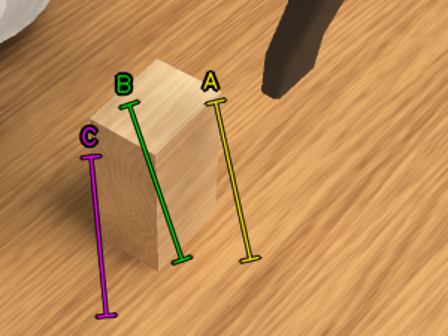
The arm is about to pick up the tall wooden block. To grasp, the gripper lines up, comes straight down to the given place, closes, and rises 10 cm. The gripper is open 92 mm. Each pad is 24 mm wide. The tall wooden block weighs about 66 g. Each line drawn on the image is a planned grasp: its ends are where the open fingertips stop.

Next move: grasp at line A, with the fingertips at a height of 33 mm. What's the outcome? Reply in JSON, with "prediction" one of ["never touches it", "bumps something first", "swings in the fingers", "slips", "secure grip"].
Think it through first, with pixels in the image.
Open fingertips: [215, 102] and [250, 259]
Way in: clear.
The fingers overlap it by 44 mm from their tips.
They meet a corner or a slope.
That's too steep for friction to hold.
Answer: {"prediction": "slips"}
